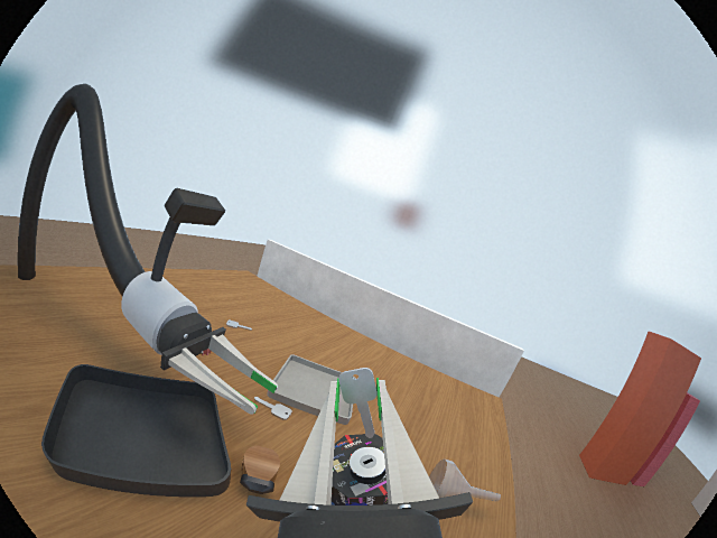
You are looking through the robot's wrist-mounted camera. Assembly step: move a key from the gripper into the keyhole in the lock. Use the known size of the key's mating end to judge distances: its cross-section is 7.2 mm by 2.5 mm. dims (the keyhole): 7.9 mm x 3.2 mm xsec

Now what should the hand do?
Tilt the key's tail end 12.4° right and 27.3° closer to the camera, pivoting on its tip. Turn it 26.6° counterclockwise, as seen from its tail end. Shift the key 1.5 mm left. Then push it straight in.
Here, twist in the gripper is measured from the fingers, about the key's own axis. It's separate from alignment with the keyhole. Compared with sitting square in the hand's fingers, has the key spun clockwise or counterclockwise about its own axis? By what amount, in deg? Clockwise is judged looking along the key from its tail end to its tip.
Unclear from this view: probably between 31.0° clockwise and 4.0° counterclockwise. A closer look or another angle would help.
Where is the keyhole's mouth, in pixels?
(368,461)
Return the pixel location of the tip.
(370,437)
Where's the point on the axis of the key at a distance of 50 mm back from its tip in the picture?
(354,370)
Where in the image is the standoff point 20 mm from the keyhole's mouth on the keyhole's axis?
(368,448)
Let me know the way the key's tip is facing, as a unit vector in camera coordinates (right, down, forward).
[0.21, 0.97, -0.14]
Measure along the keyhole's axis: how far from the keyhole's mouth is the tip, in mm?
36.3 mm
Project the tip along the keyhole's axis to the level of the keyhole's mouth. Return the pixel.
(370,461)
